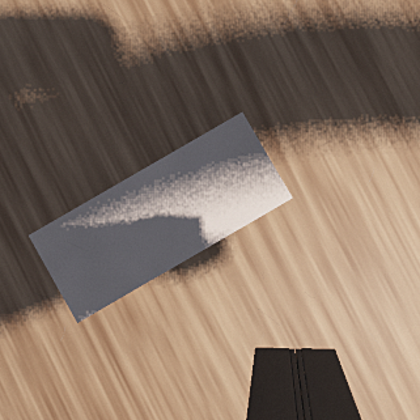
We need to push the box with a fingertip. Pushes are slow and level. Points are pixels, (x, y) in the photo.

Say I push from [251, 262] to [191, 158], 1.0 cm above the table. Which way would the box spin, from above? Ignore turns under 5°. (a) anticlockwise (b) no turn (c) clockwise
a
